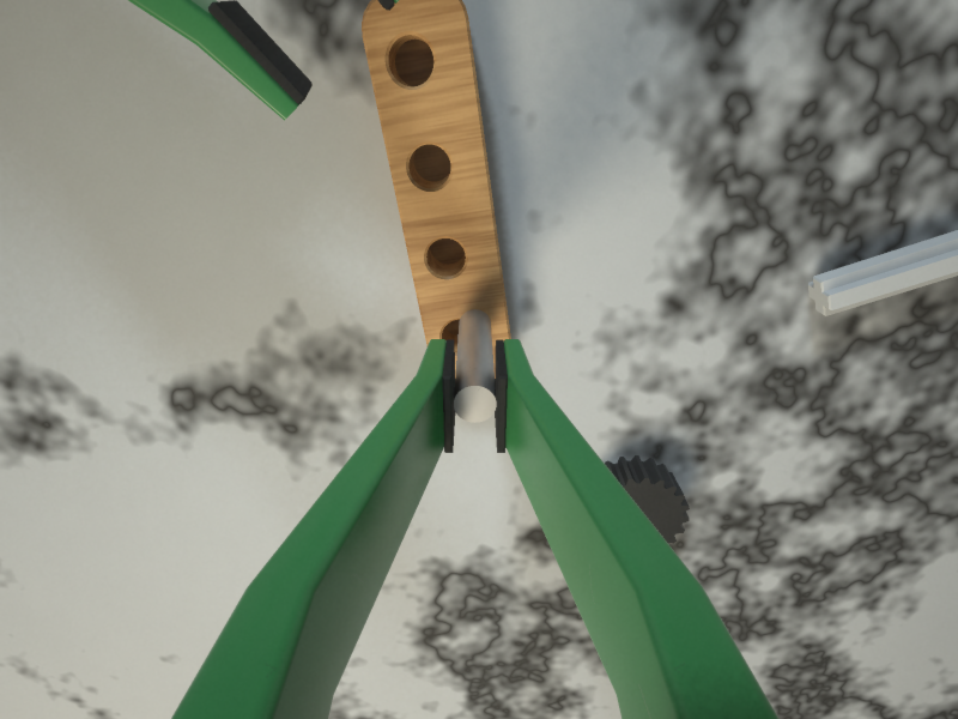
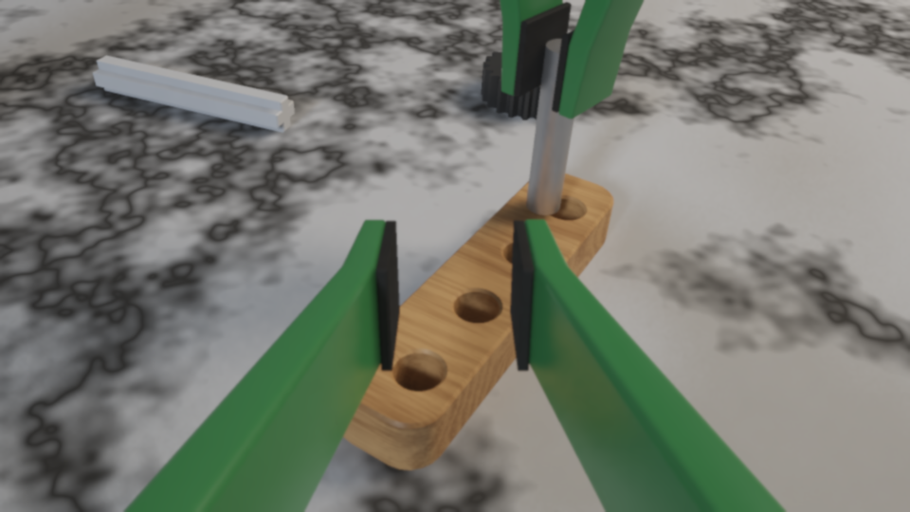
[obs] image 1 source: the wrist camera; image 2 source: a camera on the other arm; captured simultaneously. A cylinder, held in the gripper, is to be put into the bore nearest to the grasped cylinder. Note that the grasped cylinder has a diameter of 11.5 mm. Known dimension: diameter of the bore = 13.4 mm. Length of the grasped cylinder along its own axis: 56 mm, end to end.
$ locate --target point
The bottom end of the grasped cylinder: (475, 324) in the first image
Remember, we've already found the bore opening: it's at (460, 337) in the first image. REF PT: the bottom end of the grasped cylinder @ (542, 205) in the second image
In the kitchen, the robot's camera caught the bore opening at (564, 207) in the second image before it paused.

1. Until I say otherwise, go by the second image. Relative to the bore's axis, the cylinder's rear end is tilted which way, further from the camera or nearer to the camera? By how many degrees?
0.0°
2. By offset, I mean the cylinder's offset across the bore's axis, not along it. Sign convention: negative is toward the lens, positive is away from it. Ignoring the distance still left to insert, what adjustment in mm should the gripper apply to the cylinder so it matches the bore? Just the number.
2.2
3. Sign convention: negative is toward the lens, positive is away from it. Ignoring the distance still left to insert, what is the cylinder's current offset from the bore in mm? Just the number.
-2.2
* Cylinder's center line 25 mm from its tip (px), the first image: (475, 354)
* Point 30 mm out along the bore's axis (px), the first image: (457, 375)
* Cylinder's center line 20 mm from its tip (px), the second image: (550, 154)
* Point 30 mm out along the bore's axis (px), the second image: (578, 129)
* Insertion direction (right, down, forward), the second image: [-0.04, 0.78, 0.62]
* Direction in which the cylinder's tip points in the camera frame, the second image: [-0.04, 0.78, 0.62]
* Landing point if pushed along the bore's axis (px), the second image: (542, 207)
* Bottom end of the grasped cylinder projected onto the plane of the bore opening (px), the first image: (475, 323)
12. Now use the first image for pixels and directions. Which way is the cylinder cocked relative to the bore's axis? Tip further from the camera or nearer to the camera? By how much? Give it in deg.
0.0°
